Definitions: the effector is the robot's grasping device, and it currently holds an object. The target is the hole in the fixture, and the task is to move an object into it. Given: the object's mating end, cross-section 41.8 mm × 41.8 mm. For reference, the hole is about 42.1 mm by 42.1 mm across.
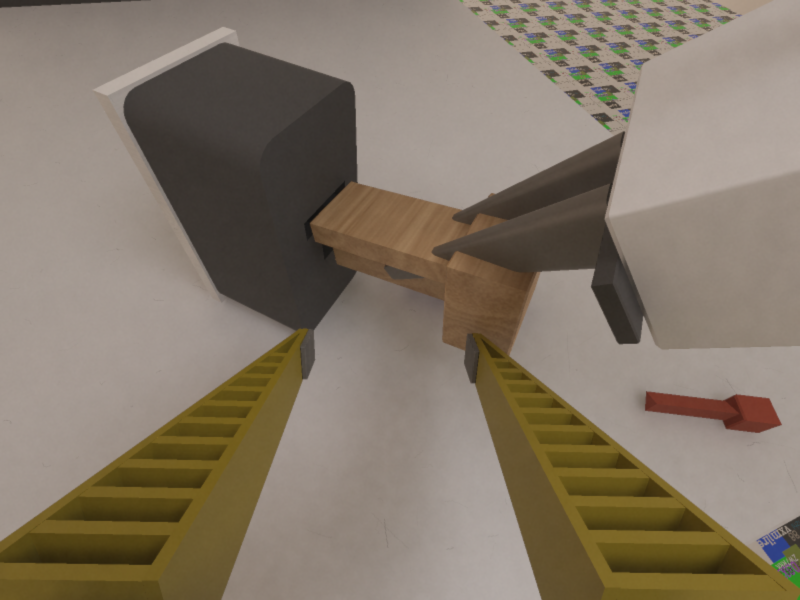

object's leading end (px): (336, 229)
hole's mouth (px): (328, 228)
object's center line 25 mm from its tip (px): (372, 241)
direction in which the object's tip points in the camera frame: [-0.89, -0.32, 0.33]
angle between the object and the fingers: 35°
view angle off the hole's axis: 64°
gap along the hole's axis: 6 mm
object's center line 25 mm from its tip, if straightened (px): (373, 245)
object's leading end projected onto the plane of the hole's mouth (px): (328, 226)
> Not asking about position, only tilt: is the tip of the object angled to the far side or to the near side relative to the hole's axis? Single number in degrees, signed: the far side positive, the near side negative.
7
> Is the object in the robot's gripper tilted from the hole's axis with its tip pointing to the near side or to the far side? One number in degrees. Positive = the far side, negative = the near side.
7
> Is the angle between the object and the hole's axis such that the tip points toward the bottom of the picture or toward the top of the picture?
down
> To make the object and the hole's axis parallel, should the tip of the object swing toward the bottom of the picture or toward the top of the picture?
up
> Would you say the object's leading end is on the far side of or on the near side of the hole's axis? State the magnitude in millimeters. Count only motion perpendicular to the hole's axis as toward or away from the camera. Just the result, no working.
1 mm to the near side
